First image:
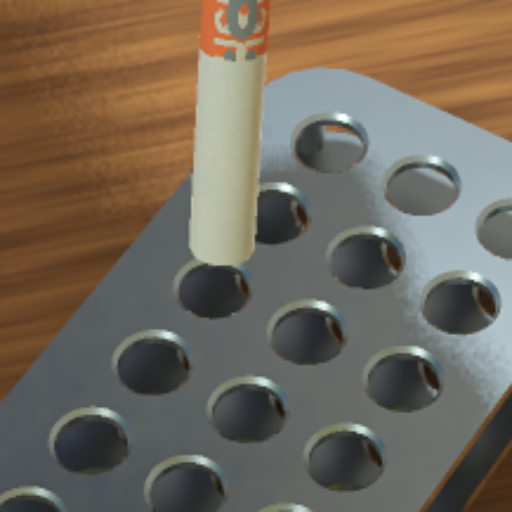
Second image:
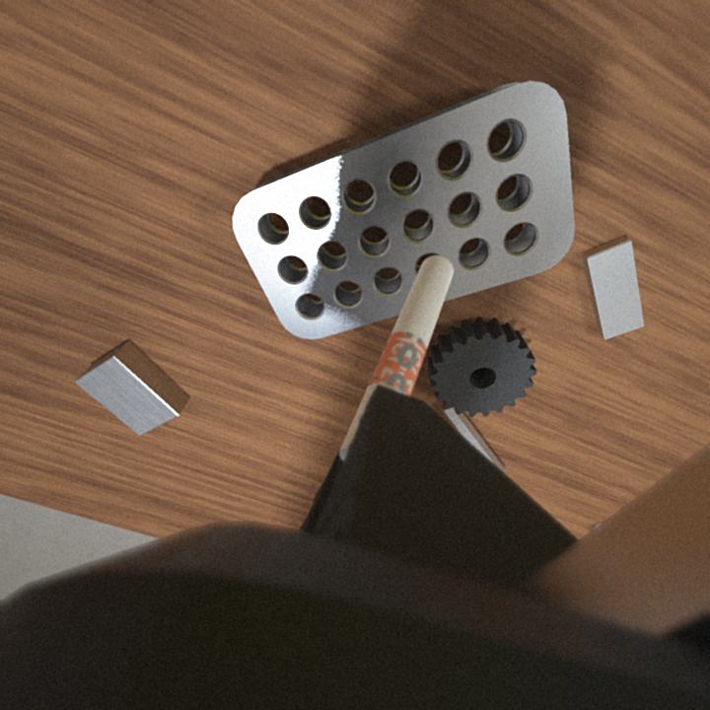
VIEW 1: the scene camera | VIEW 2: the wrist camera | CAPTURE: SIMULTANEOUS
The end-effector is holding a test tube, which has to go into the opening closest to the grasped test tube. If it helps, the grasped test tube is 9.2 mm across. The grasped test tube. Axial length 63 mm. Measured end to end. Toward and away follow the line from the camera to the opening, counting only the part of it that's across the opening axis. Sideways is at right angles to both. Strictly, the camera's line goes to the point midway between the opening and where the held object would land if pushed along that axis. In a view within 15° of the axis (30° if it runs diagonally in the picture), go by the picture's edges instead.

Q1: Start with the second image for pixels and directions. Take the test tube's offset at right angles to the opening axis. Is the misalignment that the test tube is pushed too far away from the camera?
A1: Yes
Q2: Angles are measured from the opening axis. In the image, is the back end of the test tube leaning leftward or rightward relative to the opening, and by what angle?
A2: Leftward, 23°
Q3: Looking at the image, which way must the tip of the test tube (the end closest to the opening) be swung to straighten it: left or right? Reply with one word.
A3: left
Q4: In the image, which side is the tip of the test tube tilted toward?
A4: Right
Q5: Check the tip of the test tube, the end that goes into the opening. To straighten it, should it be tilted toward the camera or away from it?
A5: Away from it
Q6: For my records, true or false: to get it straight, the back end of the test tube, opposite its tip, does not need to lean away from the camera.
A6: True
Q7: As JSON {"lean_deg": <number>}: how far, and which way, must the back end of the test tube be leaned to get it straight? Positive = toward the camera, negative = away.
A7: {"lean_deg": 9}
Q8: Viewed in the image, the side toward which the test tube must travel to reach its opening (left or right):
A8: Left
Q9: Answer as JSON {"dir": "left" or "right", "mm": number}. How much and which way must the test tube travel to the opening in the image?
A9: {"dir": "left", "mm": 1.8}
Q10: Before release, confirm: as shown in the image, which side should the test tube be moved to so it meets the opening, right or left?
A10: Left
